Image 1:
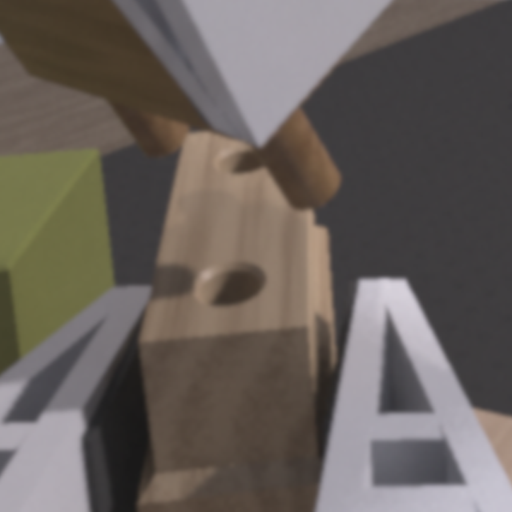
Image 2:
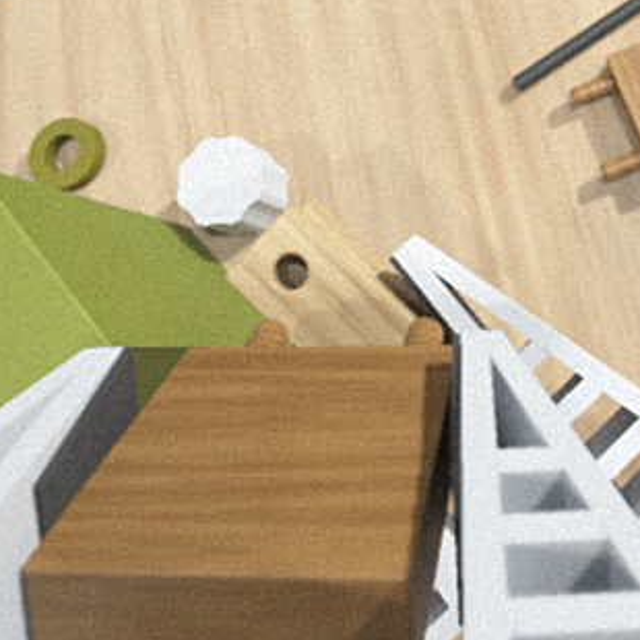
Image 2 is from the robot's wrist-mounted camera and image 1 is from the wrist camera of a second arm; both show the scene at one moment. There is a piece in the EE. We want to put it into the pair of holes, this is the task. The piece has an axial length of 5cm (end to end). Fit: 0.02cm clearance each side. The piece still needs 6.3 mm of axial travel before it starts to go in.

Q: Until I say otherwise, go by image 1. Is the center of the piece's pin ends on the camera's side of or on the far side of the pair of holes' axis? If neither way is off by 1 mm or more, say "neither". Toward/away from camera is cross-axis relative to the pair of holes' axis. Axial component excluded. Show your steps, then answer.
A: Tip at (237, 165), pair of holes at (237, 214)
Gap along the axis ≈ 6.3 mm
Pushed straight in, it lands at (242, 223)
Its miss has a component of 10.0 px towards the camera
Scale that way ≈ 5.61 px/mm
Offset = 10.0 / 5.61 = 1.8 mm
Final answer: Camera's side
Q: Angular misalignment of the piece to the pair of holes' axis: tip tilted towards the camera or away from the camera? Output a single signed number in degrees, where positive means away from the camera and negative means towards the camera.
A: 9
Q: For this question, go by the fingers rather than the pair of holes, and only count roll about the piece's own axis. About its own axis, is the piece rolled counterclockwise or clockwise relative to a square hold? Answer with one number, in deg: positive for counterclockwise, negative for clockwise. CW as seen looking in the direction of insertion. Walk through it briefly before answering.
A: Across its tip, its midline runs from (220, 185) to (254, 147)
Square in the fingers, that would run from (219, 184) to (254, 147)
So it's rolled about 1° counterclockwise
Final answer: 1
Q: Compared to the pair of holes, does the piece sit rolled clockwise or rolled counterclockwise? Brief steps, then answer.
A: Across its tip, its midline runs from (220, 185) to (254, 147)
Matched to the pair of holes, that would run from (213, 175) to (260, 156)
So it's rolled about 44° counterclockwise
Final answer: Counterclockwise
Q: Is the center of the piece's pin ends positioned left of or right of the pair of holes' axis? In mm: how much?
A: Right, 0.4 mm
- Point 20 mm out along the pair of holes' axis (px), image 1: (219, 23)
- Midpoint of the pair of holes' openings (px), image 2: (342, 324)
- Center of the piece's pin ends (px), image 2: (348, 332)
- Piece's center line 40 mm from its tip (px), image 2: (253, 542)
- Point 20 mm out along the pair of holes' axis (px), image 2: (321, 337)
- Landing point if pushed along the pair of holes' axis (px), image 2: (354, 328)
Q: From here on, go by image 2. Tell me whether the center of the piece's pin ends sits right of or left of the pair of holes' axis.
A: Right
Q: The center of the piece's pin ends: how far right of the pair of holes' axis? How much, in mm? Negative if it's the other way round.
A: 1.7
